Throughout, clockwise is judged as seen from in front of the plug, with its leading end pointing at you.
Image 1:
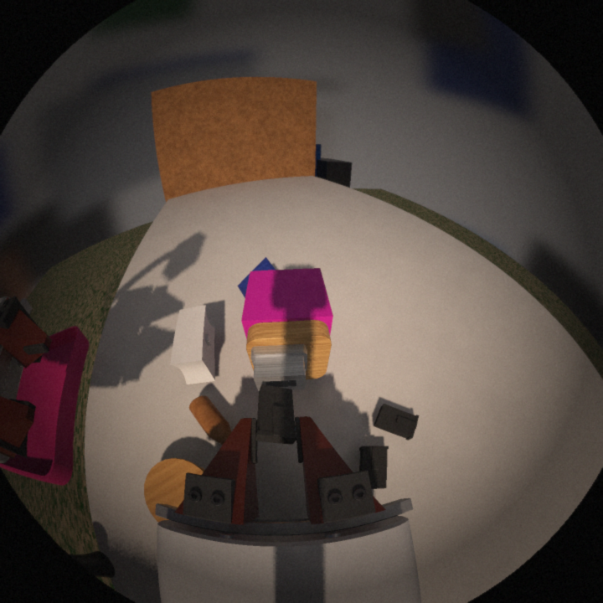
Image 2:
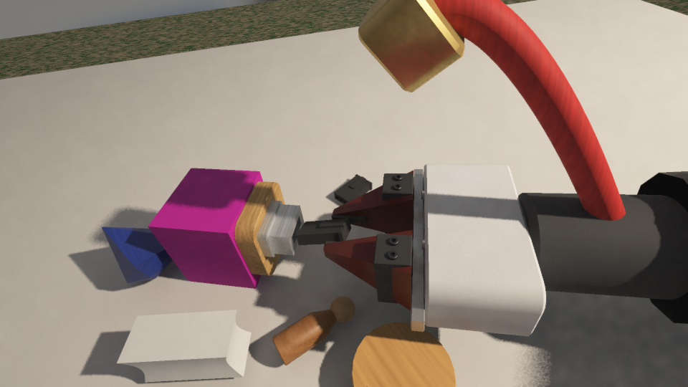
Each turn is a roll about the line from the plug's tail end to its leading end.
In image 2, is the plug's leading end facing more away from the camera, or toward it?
Away

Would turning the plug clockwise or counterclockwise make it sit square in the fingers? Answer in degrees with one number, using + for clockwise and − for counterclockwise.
19.3
